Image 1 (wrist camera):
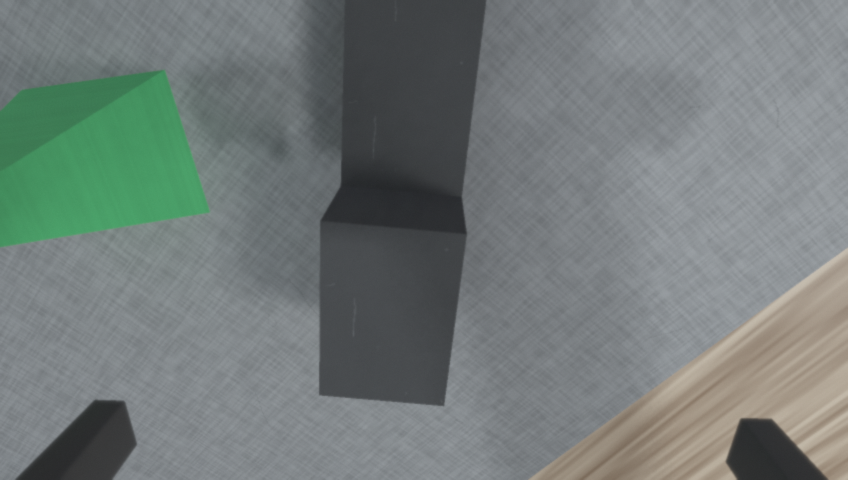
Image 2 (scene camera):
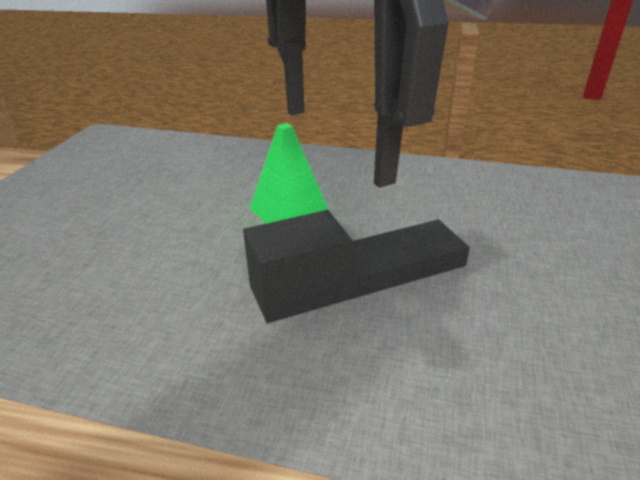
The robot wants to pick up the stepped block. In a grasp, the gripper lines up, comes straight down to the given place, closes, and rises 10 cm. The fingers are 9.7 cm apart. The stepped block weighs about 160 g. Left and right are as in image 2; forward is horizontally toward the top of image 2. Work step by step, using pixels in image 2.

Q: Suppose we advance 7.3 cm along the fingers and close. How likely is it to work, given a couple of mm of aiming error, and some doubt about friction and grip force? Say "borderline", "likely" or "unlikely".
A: Open fingertips: (301, 214) and (374, 296)
Their height above the table: 3.8 cm
Way in: clear.
The fingers overlap it by 1.1 cm from their tips.
Width at the pads: 3.9 cm
Once gripped, the pads press on it head-on.
Weight: about 160 g
Center of mass: (335, 261), 0.7 cm horizontally from the middle of where it's gripped
The pads can hold that.
Answer: likely
